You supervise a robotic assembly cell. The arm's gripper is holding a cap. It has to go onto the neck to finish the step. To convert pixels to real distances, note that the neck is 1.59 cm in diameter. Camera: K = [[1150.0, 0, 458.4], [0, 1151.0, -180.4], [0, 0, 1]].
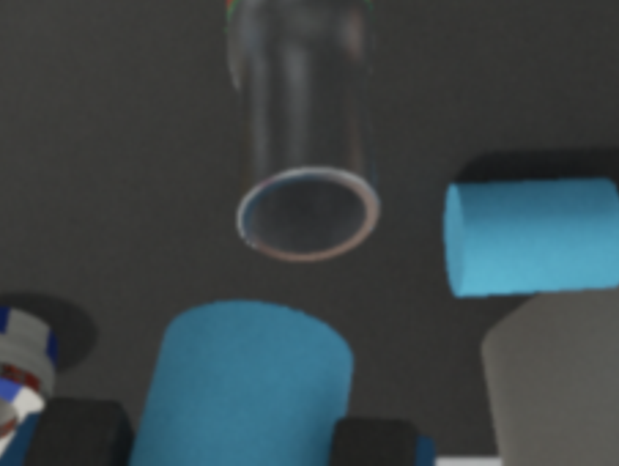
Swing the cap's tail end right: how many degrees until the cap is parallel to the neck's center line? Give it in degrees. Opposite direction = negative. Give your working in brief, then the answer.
Leading end at (259, 350)
10 mm back along its center line: (239, 446)
If it were straight, that would be at (259, 442)
The difference has a component of 20.4 px left
At about 10.11 px/mm, that's 20.4 / 10.11 = 2.0 mm
Its tail end leans asin(2.0 / 10) = 12° that way, so its leading end points right
=> 12
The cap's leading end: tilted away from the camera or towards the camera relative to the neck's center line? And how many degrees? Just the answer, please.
Towards, 5 degrees
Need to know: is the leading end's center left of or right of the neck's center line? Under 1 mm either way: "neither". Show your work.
Leading end at (259, 350), neck at (309, 217)
Gap along the axis ≈ 10.7 mm
Pushed straight on, it lands at (259, 264)
Its miss has a component of 51.4 px left
Scale that way ≈ 8.87 px/mm
Offset = 51.4 / 8.87 = 5.8 mm
=> Left
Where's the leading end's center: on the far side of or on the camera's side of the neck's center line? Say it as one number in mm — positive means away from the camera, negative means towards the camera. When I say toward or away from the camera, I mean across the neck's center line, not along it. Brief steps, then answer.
Leading end at (259, 350), neck at (309, 217)
Gap along the axis ≈ 10.7 mm
Pushed straight on, it lands at (259, 264)
Its miss has a component of 42.9 px away from the camera
Scale that way ≈ 5.57 px/mm
Offset = 42.9 / 5.57 = 7.7 mm
=> 7.7
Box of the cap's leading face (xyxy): [165, 299, 352, 397]
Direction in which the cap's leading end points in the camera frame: [0.06, -0.60, 0.79]
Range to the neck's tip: 13.8 cm
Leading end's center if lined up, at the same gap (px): (313, 302)
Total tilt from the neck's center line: 12 degrees
